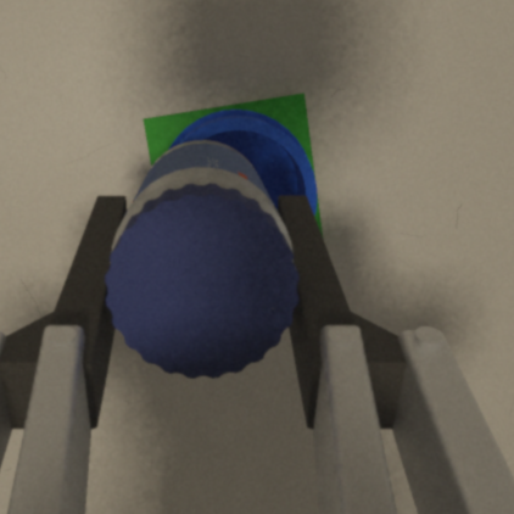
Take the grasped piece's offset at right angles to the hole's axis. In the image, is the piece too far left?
Yes
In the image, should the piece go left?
No
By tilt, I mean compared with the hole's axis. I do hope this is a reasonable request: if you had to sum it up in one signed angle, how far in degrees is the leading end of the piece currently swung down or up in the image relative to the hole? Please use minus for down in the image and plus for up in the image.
+2°
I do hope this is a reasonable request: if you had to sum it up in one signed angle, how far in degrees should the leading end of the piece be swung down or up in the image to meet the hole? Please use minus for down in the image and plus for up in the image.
-2°
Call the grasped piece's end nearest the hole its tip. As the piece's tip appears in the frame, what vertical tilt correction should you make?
Tip tilted down
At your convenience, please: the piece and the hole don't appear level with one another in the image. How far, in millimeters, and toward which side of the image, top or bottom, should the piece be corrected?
Toward the bottom, 2 mm
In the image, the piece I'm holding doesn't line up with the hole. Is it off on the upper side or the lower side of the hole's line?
upper
